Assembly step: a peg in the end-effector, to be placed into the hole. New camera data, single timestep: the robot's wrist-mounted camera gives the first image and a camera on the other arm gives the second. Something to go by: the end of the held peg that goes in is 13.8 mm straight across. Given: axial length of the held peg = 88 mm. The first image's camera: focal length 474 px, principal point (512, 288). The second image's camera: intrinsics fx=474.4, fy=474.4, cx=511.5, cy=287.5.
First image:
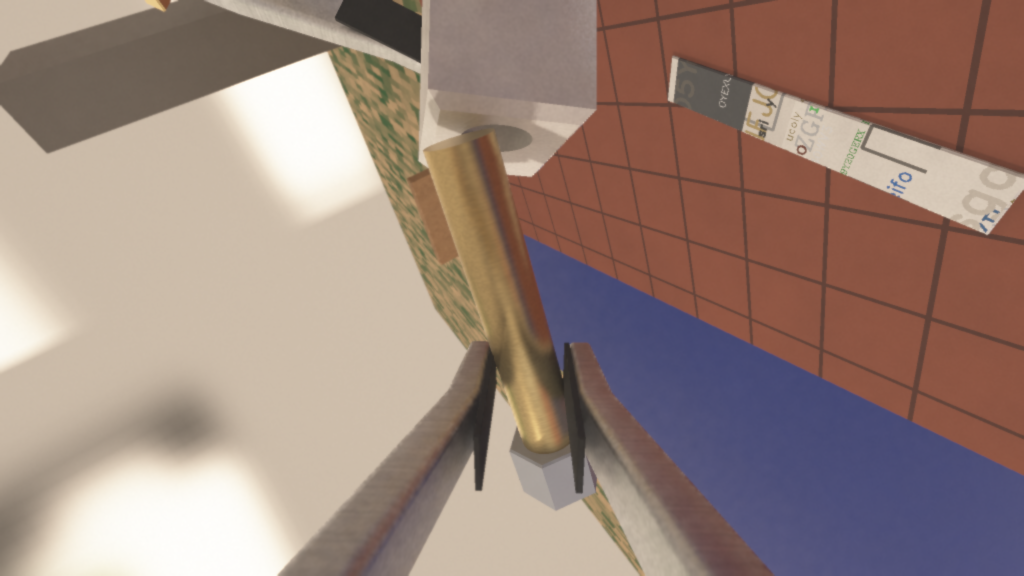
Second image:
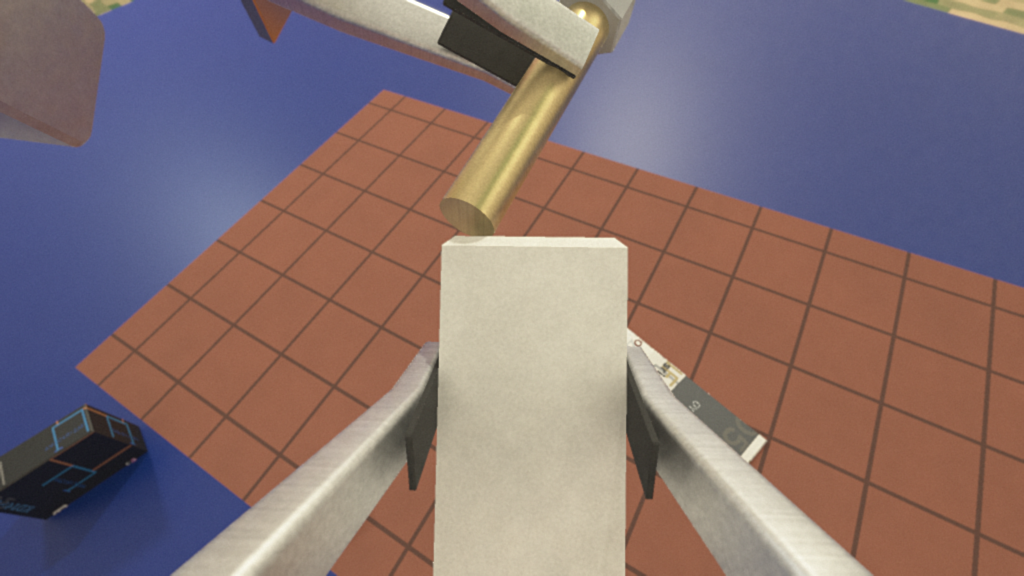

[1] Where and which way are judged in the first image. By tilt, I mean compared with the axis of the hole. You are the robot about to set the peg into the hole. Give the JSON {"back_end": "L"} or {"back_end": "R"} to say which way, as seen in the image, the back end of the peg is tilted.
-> {"back_end": "R"}
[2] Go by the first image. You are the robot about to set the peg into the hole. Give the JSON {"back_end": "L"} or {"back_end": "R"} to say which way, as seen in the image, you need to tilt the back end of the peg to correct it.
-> {"back_end": "L"}
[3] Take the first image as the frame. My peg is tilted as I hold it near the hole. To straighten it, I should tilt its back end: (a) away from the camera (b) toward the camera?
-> b
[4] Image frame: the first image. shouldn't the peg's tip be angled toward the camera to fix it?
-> no
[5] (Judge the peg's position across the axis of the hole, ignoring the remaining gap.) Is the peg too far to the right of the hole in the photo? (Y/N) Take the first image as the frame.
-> N
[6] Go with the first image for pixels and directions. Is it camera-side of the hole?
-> Yes.
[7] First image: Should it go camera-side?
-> No.
